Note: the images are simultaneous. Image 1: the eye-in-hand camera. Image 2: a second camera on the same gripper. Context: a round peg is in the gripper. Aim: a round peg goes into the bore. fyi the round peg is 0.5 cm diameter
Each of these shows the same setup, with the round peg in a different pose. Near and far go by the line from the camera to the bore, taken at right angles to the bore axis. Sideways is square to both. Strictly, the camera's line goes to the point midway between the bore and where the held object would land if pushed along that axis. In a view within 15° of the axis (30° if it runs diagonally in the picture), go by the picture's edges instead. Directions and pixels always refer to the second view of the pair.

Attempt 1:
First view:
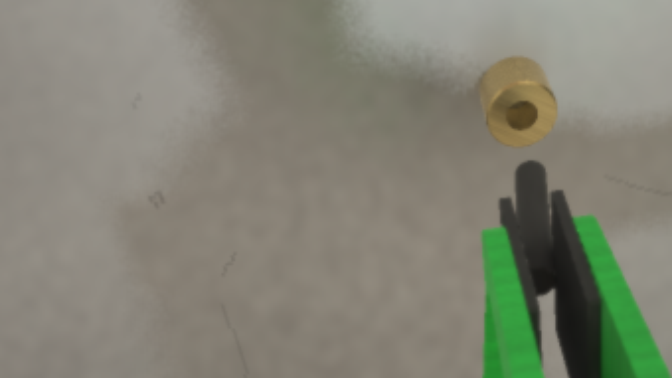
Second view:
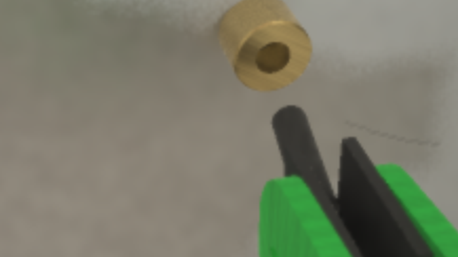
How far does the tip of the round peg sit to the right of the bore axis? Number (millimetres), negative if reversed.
-3
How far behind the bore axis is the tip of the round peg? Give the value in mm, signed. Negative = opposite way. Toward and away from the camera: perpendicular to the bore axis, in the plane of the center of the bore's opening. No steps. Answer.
+4
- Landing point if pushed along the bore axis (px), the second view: (268, 85)
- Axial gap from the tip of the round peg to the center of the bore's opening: 13 mm

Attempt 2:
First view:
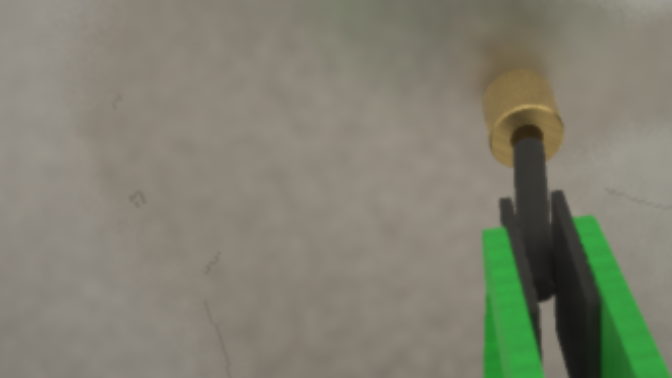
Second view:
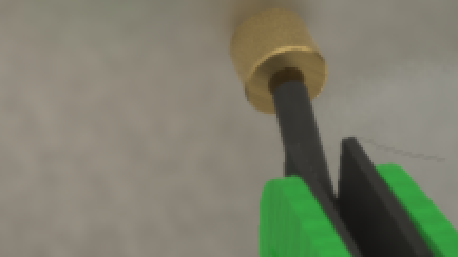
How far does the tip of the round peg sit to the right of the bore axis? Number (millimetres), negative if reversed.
0
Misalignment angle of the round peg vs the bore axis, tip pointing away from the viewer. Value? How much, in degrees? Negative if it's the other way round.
-1
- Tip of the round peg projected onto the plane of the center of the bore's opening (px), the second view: (285, 83)
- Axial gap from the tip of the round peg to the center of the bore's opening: 3 mm

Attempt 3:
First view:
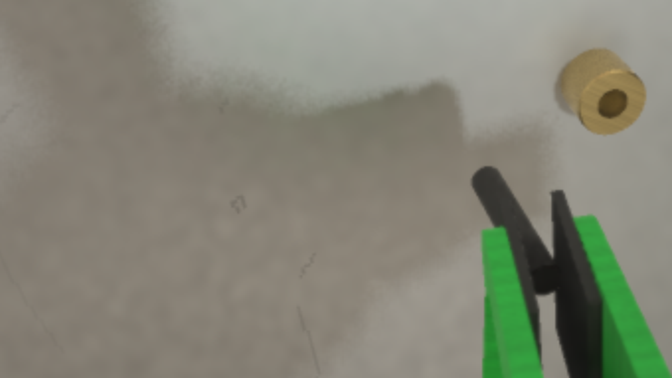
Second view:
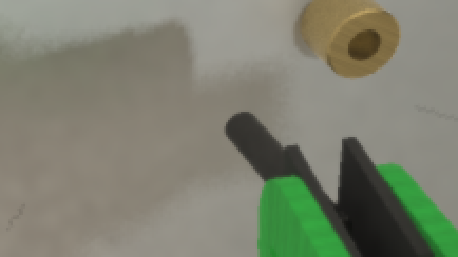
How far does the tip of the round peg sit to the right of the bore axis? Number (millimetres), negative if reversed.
-21
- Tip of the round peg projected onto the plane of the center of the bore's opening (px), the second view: (204, 78)
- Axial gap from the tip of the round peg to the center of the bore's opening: 18 mm

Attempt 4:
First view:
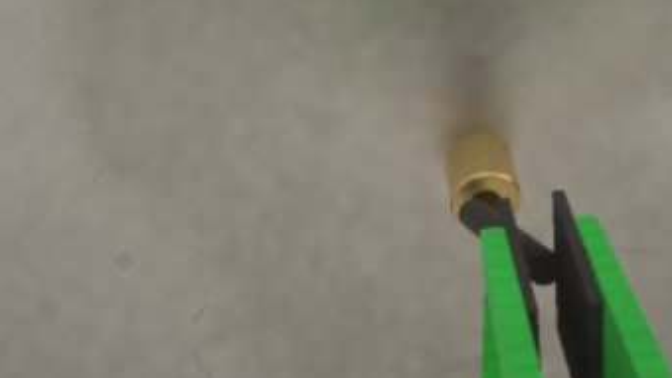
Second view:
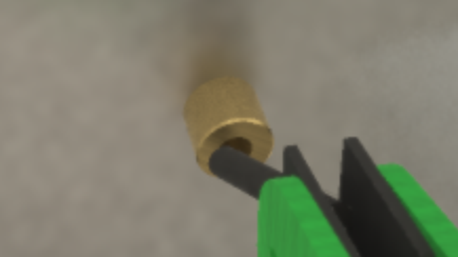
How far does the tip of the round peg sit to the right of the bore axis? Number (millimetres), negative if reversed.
-2
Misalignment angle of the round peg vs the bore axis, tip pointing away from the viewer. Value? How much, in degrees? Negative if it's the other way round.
+17
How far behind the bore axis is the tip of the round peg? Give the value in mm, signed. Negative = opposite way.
-2
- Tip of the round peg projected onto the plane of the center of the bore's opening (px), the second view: (218, 148)
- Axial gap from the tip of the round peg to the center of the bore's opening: 3 mm

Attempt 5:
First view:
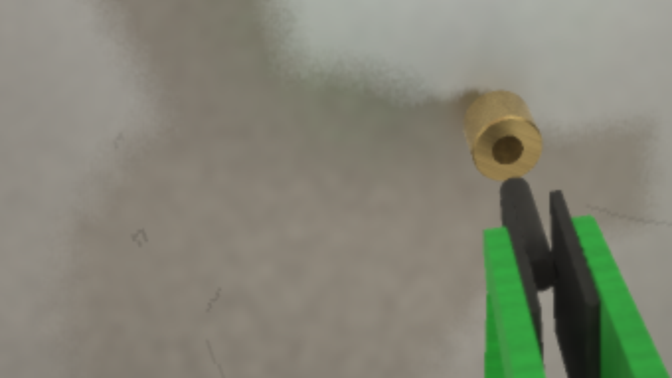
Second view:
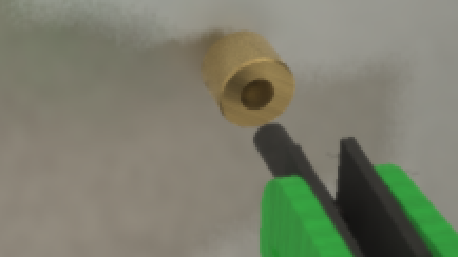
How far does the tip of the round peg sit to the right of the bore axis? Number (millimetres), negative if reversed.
-2
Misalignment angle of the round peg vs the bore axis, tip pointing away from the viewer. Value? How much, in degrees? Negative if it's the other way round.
+7
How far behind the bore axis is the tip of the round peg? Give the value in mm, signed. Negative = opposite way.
+2
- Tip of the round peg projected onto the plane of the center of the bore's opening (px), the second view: (253, 112)
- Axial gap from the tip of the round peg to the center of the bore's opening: 9 mm
